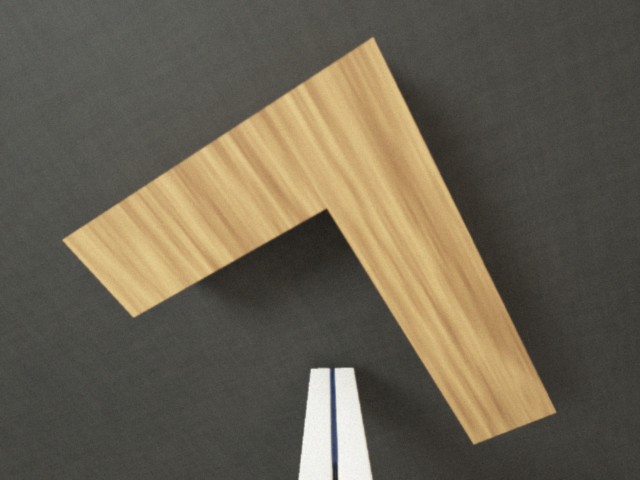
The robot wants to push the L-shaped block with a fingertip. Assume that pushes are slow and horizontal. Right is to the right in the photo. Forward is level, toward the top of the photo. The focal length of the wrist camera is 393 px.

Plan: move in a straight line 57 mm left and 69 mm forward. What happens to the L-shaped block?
It slides, and turns clockwise by about 30° (seen from above).

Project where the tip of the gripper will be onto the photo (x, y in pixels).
(100, 156)

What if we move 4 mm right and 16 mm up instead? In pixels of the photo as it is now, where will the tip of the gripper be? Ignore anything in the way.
(349, 422)

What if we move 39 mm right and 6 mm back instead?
(457, 397)
